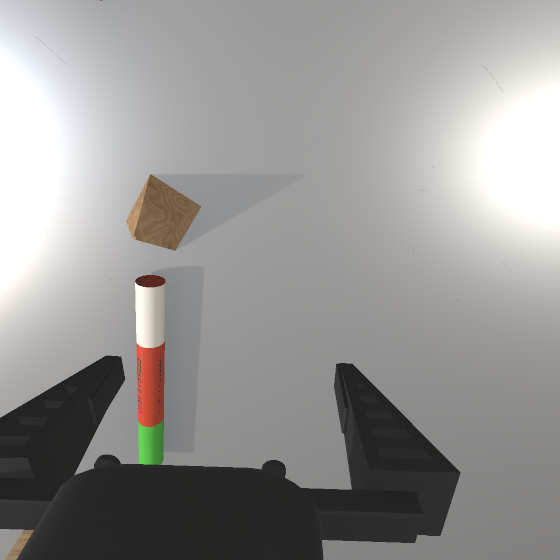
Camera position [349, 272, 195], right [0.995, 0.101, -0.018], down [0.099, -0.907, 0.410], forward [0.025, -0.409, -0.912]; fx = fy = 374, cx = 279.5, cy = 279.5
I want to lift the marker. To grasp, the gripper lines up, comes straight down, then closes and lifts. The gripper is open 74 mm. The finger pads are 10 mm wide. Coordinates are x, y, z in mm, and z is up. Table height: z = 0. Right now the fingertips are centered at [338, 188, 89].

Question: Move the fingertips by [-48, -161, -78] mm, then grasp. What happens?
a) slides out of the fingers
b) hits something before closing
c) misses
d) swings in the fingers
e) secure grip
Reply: c
